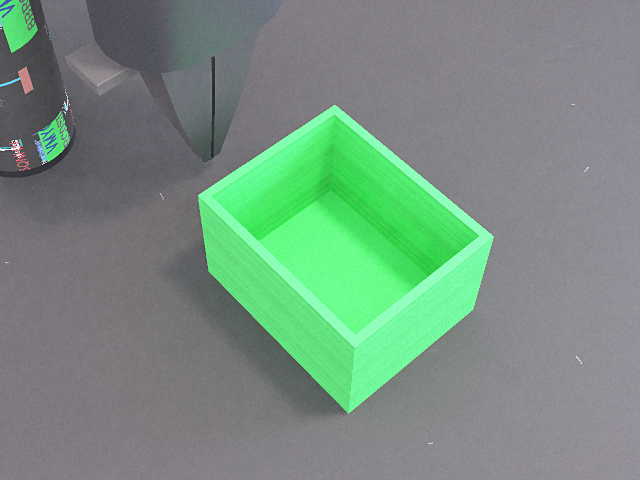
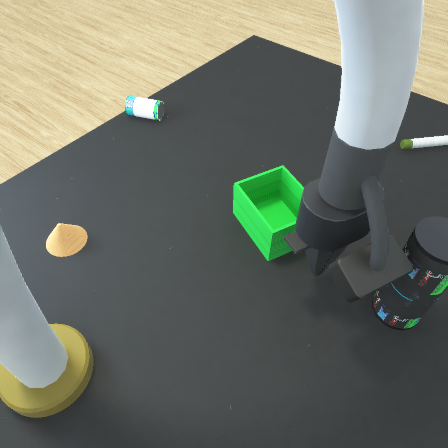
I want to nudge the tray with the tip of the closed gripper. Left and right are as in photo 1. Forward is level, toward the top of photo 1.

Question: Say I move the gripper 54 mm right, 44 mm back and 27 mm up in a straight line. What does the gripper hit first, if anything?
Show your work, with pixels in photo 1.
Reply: Path of the gripper's tip: [207, 155] to [320, 194]
Height above the table: 9 mm to 37 mm
After 43 mm, a finger hits the tray at [278, 142].
Answer: The tray
